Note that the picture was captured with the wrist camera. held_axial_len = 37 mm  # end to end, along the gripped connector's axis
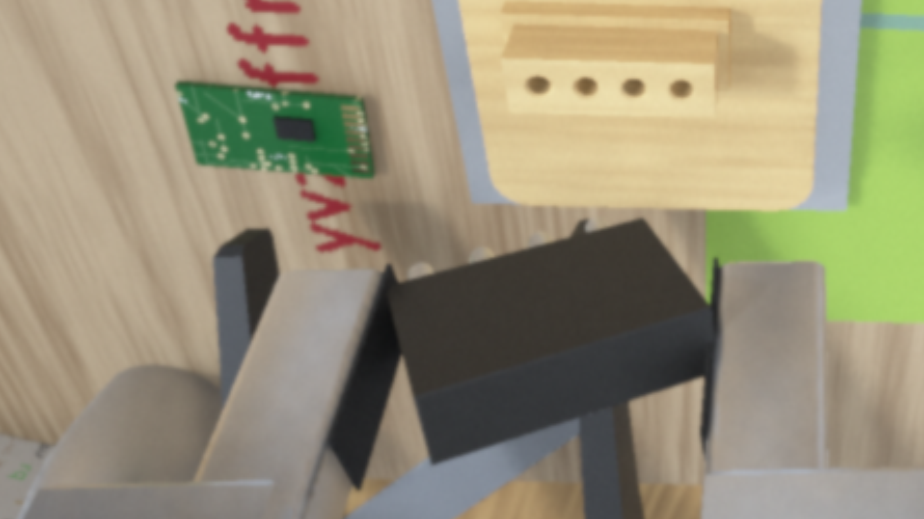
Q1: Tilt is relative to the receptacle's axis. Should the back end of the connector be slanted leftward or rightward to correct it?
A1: It should be slanted leftward.
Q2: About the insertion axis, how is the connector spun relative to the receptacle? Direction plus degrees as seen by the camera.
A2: CCW 3°
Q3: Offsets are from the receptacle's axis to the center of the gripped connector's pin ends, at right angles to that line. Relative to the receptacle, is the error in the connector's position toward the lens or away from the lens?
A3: Toward the lens
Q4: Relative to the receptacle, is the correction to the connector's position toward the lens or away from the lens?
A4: Away from the lens
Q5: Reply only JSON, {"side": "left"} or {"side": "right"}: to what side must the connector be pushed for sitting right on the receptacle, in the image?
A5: {"side": "right"}
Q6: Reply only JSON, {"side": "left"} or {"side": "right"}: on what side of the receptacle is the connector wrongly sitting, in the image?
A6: {"side": "left"}
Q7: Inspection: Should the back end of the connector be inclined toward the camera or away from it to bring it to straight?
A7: The back end should be inclined 23° away from the camera.
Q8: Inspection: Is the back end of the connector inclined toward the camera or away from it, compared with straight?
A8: The back end is inclined 23° toward the camera.
